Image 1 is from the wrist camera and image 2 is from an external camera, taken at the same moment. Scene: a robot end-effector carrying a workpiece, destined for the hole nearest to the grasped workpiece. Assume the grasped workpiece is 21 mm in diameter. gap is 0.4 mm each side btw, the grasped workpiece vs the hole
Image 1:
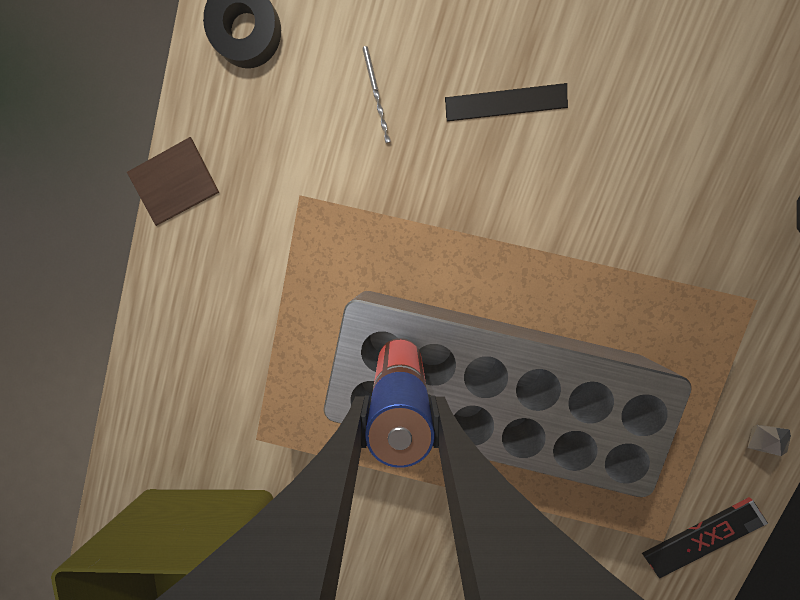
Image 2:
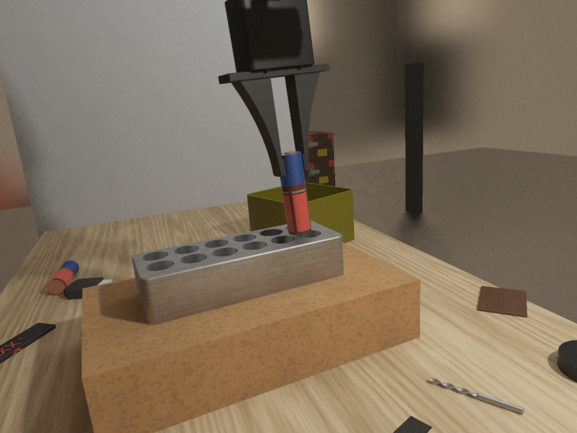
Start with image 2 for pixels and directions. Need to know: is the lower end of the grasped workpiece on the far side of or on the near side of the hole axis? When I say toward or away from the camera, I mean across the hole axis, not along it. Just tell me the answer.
Near side

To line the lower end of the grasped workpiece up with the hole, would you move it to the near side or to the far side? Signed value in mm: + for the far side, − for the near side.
+4.4

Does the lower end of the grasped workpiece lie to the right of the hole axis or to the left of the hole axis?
Left

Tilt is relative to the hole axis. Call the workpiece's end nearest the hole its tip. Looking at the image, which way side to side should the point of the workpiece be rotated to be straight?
Left

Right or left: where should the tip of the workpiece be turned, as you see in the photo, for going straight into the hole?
left

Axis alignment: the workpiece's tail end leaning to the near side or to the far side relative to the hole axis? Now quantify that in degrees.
Near side, 1°

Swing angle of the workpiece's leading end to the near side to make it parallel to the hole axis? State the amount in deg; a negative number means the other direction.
+1

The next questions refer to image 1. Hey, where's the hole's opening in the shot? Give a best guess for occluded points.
(382, 352)

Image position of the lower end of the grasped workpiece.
(399, 358)

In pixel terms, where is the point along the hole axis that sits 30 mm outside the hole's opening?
(374, 373)

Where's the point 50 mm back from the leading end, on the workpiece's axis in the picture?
(399, 406)

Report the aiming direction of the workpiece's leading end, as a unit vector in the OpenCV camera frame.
[0.00, -0.18, 0.98]

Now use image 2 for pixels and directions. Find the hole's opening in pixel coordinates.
(309, 233)

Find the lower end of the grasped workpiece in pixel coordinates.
(300, 231)

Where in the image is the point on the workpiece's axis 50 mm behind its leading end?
(292, 176)

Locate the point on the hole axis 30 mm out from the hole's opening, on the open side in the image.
(307, 201)

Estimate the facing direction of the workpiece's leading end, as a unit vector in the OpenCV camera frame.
[0.14, 0.95, 0.27]

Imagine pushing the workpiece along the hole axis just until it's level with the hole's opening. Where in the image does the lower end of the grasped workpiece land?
(300, 236)

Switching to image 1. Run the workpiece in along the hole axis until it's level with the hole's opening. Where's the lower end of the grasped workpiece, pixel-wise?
(400, 356)
